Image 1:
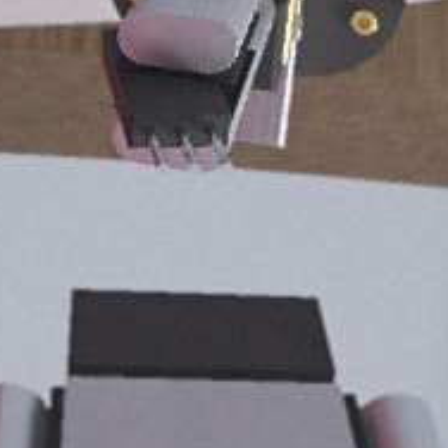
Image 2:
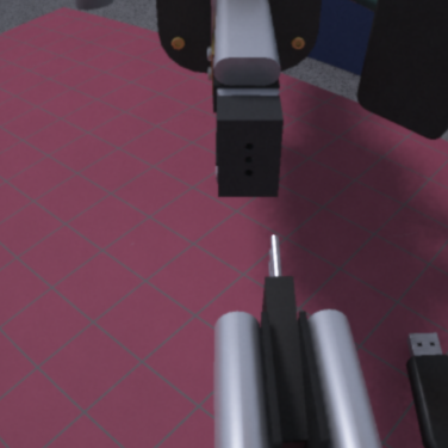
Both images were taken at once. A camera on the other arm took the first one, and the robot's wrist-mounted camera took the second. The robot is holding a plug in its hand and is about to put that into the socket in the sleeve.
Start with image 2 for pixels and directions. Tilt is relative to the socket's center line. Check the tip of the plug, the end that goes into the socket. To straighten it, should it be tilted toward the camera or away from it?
Away from it

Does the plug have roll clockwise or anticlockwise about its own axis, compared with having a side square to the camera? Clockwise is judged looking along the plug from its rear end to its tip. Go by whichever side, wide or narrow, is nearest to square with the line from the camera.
Clockwise

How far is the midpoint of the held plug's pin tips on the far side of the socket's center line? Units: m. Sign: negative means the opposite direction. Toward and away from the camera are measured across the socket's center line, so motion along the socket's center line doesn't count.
-0.0016

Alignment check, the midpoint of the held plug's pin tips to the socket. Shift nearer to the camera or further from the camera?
Further
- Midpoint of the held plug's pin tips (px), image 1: (195,169)
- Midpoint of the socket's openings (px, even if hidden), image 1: (189,357)
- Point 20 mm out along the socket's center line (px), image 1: (179,236)
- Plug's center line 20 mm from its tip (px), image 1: (164,91)
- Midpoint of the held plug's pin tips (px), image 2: (273,250)
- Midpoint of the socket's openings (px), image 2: (249,160)
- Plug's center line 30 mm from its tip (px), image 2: (285,414)
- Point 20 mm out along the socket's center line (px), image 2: (252,224)
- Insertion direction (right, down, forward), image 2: [-0.05, -0.78, 0.62]
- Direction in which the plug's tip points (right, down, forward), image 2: [-0.05, -0.86, 0.52]
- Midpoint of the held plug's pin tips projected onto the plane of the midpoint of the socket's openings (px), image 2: (264,153)
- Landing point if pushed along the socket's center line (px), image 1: (214,327)
